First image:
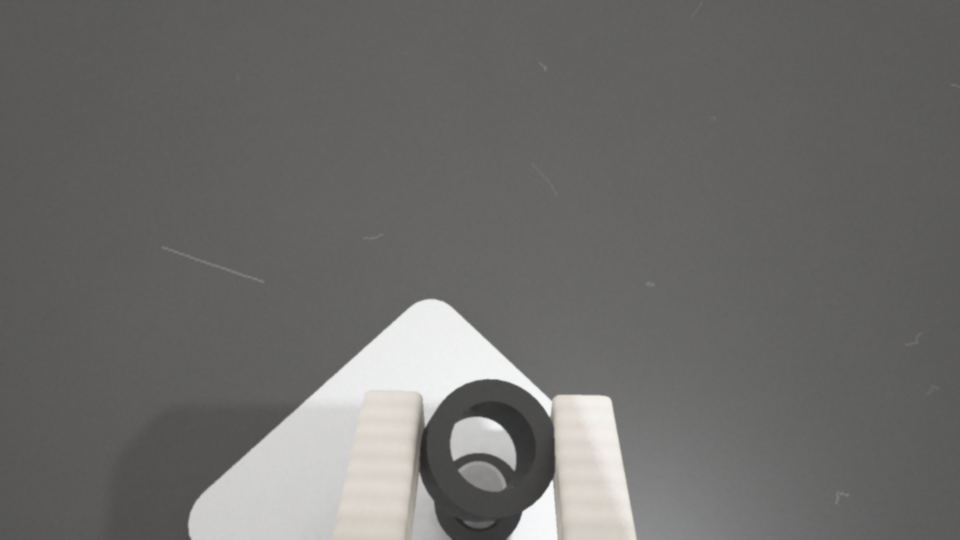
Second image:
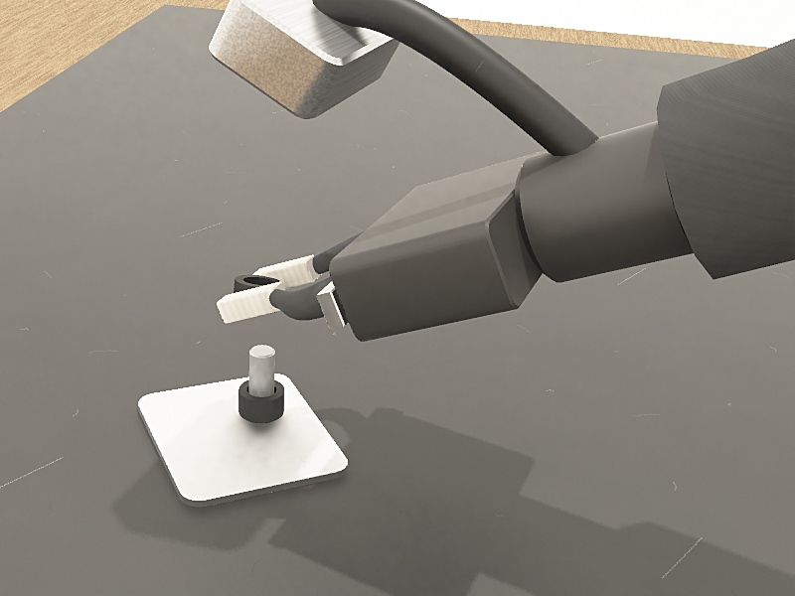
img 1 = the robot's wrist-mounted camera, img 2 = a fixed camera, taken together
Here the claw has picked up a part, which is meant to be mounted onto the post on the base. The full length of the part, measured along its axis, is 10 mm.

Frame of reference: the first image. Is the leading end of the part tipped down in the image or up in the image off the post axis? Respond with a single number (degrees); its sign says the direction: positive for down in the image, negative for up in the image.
1

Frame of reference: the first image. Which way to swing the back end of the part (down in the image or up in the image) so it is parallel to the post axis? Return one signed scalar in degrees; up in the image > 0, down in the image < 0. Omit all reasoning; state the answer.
-1

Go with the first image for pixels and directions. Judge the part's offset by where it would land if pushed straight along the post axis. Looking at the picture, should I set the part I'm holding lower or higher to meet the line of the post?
lower

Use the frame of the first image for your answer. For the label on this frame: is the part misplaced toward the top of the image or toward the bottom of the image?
Top

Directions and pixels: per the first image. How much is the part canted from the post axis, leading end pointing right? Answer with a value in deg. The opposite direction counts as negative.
-12

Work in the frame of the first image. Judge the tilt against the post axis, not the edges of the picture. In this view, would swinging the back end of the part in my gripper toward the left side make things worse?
No
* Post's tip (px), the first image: [478, 490]
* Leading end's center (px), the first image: [477, 456]
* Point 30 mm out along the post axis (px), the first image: [476, 467]
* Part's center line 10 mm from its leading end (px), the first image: [493, 445]
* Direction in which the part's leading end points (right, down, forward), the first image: [-0.21, 0.43, 0.88]
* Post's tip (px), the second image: [262, 350]
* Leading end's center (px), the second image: [255, 307]
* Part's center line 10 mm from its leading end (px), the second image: [258, 281]
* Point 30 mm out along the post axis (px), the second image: [263, 279]
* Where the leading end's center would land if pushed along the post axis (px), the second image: [255, 348]
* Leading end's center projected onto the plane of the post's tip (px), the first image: [478, 471]

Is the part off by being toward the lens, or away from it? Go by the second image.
Away from the lens, 1.4 mm.

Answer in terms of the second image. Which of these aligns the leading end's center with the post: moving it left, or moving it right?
Right

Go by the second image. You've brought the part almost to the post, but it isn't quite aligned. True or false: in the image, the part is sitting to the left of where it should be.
True
